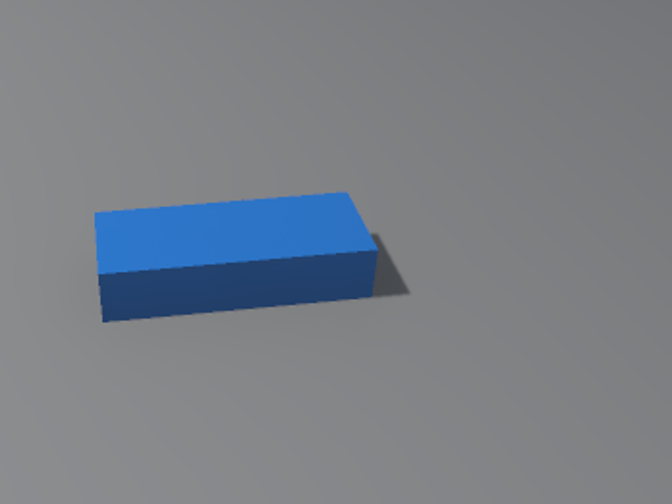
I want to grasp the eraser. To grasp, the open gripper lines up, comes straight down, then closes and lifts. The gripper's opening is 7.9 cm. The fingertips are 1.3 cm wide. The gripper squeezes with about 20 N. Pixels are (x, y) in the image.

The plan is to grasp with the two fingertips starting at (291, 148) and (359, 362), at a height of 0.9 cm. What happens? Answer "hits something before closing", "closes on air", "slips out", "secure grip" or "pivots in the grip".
secure grip
